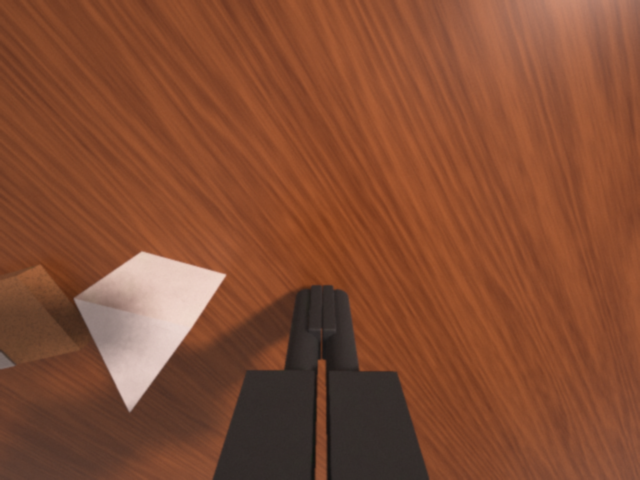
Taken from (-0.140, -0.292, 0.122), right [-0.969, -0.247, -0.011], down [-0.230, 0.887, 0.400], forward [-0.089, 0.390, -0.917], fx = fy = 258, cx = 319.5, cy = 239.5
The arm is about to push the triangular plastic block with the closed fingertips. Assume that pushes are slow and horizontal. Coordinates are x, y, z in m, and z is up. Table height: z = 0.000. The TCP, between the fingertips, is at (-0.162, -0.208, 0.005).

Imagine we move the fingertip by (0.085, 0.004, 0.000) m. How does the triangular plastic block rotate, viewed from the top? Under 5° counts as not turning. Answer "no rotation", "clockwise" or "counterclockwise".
counterclockwise
